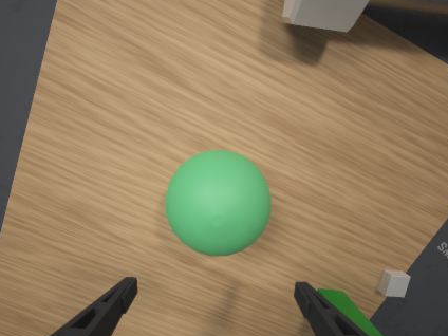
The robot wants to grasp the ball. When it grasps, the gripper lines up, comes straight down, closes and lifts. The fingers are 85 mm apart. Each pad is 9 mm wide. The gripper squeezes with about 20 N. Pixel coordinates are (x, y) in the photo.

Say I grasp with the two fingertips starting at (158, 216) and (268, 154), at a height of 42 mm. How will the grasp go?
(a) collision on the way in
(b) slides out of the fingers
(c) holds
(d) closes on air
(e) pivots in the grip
c
